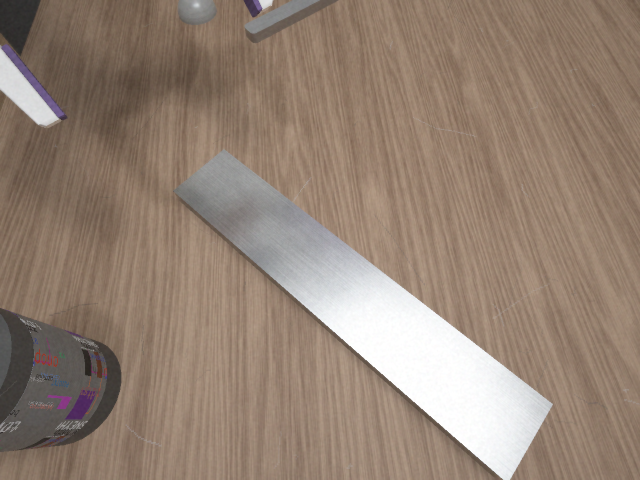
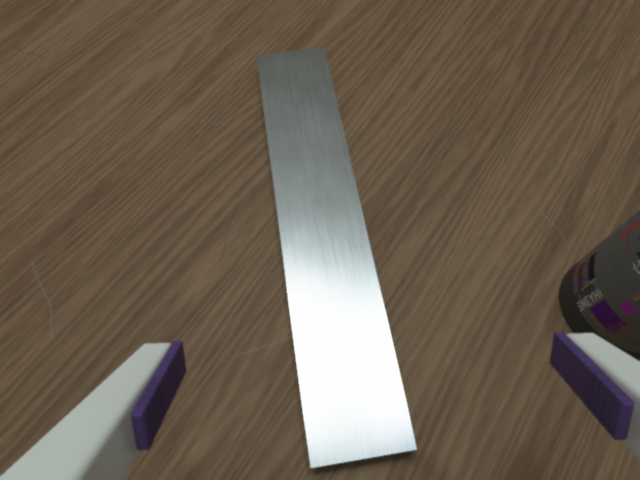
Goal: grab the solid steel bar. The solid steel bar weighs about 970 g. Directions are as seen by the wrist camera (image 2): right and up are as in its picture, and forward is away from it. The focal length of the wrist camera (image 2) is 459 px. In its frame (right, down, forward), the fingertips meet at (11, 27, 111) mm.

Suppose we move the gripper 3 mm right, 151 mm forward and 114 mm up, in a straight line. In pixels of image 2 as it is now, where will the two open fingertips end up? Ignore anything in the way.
(268, 89) and (422, 85)

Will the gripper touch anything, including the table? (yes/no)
no

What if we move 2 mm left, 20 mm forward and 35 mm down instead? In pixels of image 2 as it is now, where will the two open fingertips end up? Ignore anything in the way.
(198, 460) and (507, 453)

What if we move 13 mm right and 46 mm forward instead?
(262, 321) and (521, 315)

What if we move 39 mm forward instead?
(220, 325) and (490, 319)
